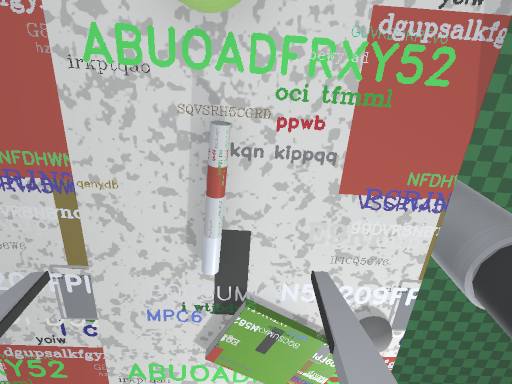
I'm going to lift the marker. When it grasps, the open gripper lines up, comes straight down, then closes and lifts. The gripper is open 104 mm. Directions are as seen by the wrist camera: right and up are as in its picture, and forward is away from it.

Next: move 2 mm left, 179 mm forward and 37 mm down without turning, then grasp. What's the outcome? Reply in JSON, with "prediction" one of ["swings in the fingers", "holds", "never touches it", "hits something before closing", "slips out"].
{"prediction": "holds"}

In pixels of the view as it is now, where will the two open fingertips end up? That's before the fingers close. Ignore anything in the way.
[167, 265] and [276, 265]

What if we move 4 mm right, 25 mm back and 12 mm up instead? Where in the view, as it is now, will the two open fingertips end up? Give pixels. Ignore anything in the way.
[11, 256] and [336, 256]

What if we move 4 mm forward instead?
[56, 272] and [309, 271]

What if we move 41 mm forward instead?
[99, 255] and [297, 254]
